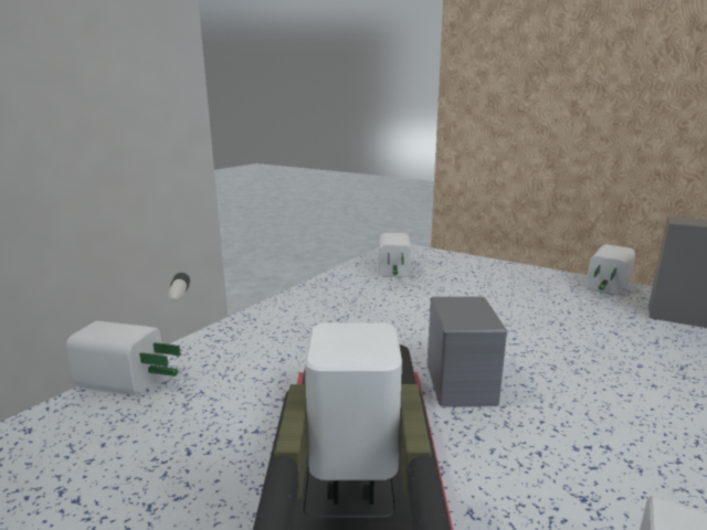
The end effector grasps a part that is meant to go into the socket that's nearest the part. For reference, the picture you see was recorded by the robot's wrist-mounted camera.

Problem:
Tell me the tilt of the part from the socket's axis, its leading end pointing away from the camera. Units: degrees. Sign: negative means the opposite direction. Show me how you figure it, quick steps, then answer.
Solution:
If it were straight, the part would be seen about 47° from end-on
It's seen about 47° from end-on
Its tail end leans 47 - 47 = 0°
Answer: 0
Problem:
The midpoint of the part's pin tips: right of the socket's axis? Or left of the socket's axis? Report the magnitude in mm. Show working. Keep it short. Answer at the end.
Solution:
Leading end at [353, 488], socket at [349, 480]
Gap along the axis ≈ 0.2 mm
Pushed straight in, it lands at [353, 488]
Its miss has a component of 4.4 px right
Scale that way ≈ 2.69 px/mm
Offset = 4.4 / 2.69 = 1.6 mm
Answer: Right, 1.6 mm
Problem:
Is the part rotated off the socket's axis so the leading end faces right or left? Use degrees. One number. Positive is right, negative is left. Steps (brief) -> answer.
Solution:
Leading end at [353, 488]
50 mm back along its center line: [353, 368]
If it were straight, that would be at [353, 368]
The difference has a component of 0.0 px right
At about 2.98 px/mm, that's 0.0 / 2.98 = 0.0 mm
Its tail end leans asin(0.0 / 50) = 0° that way
Answer: 0
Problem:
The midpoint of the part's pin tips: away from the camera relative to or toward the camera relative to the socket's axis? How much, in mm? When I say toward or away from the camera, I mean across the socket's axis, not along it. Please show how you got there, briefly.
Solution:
Leading end at [353, 488], socket at [349, 480]
Gap along the axis ≈ 0.2 mm
Pushed straight in, it lands at [353, 488]
Its miss has a component of 7.9 px toward the camera
Scale that way ≈ 1.97 px/mm
Offset = 7.9 / 1.97 = 4.0 mm
Answer: Toward, 4.0 mm
